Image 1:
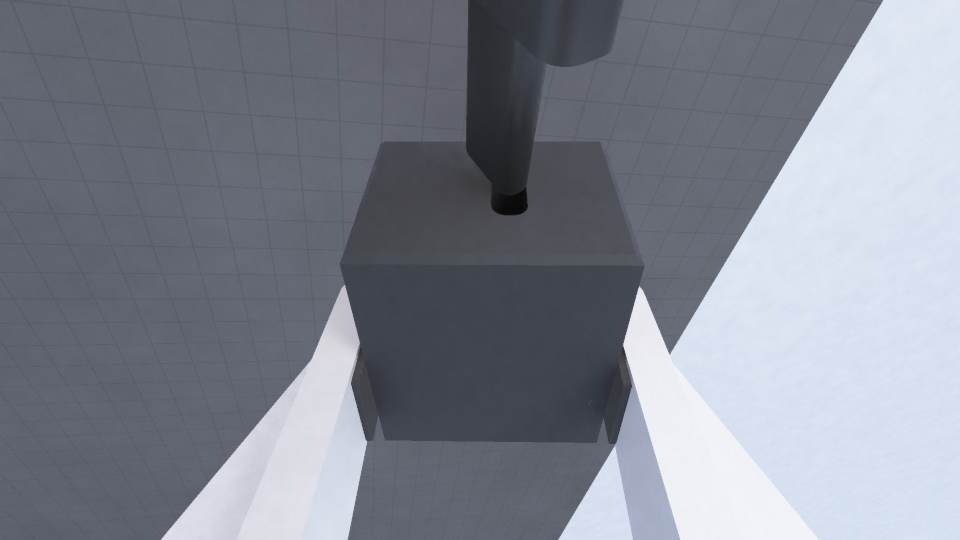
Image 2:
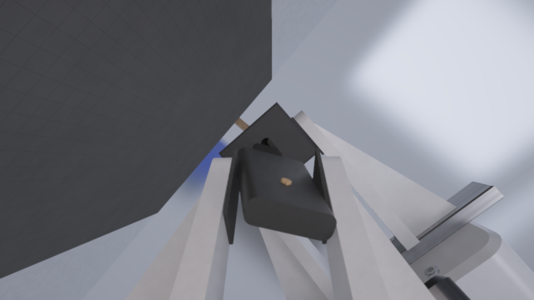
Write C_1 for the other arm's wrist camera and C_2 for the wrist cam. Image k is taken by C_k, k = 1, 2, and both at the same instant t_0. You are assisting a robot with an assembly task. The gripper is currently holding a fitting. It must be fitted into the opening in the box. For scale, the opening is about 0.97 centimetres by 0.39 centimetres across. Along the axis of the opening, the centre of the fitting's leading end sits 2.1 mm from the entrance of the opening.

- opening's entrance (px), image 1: (508, 189)
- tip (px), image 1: (495, 167)
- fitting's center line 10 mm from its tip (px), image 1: (501, 91)
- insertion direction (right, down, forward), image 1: [0.01, 0.74, 0.67]
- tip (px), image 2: (265, 149)
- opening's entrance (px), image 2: (271, 149)
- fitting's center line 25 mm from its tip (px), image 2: (273, 170)
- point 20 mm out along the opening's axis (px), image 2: (264, 153)
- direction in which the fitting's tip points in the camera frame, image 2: [-0.09, -0.23, 0.97]
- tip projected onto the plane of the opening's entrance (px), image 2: (266, 149)
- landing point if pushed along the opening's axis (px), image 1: (495, 183)

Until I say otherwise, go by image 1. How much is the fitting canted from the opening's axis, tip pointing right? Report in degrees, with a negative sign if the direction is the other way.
-3.3

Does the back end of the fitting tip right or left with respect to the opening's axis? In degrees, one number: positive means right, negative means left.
3.3

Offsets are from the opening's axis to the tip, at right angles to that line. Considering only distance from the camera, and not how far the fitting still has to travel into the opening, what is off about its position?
It is too far from the camera

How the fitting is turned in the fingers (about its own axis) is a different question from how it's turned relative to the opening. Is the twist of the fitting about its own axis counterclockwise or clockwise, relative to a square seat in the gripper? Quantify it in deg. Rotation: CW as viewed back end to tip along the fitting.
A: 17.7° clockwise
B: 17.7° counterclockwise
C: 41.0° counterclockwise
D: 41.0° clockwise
A

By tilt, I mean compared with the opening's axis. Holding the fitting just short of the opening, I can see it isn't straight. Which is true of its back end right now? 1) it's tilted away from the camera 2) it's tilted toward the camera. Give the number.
2

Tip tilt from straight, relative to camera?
15.3° away from the camera.

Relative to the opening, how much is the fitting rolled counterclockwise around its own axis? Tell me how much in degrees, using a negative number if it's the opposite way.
32.7

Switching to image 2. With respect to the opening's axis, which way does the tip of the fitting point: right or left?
left

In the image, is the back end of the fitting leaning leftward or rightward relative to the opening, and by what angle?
Rightward, 12.2°
